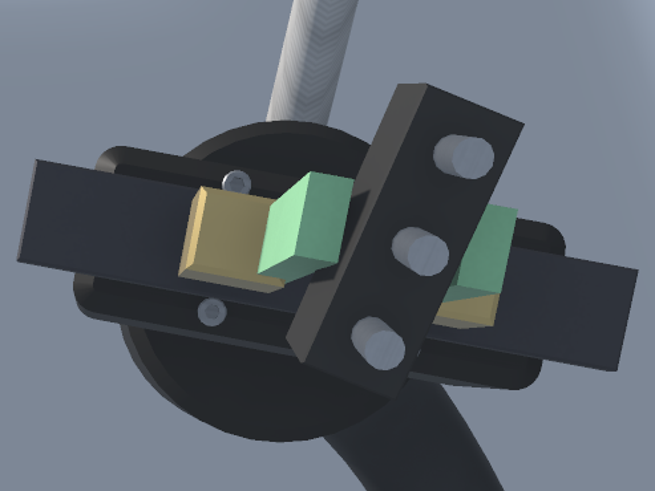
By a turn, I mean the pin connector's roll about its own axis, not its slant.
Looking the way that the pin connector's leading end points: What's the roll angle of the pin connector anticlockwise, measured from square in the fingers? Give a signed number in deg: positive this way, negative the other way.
+12

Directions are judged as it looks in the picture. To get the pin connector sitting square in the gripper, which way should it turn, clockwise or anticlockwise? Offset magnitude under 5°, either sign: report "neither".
Anticlockwise

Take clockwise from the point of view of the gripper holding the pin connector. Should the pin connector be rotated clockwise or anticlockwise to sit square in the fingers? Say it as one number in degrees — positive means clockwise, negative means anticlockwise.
+12
